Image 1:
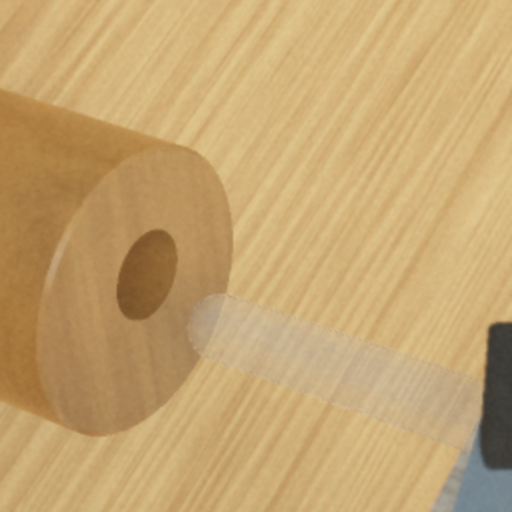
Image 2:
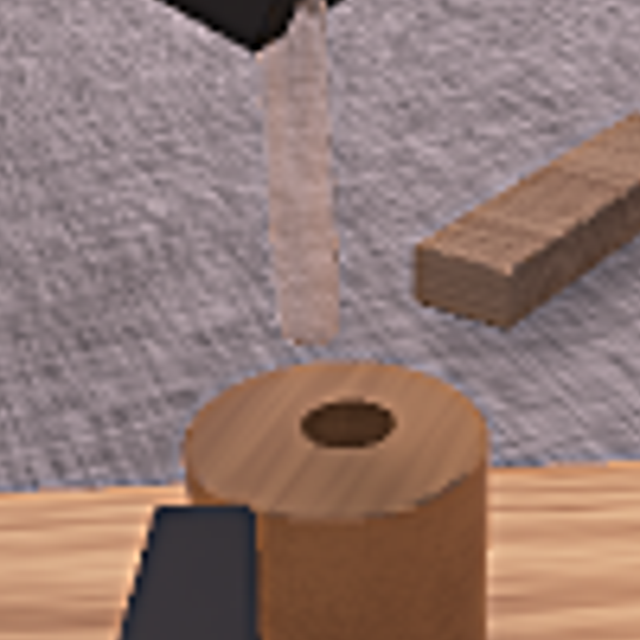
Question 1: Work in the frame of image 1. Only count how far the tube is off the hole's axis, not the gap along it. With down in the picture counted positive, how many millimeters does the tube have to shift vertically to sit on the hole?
-3.1 mm

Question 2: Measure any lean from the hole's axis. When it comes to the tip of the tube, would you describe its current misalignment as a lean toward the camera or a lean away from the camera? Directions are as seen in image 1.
Away

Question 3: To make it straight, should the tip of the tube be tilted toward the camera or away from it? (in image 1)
The tip should be tilted 2.9° toward the camera.

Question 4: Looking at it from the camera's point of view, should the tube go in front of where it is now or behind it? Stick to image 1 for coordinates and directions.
behind
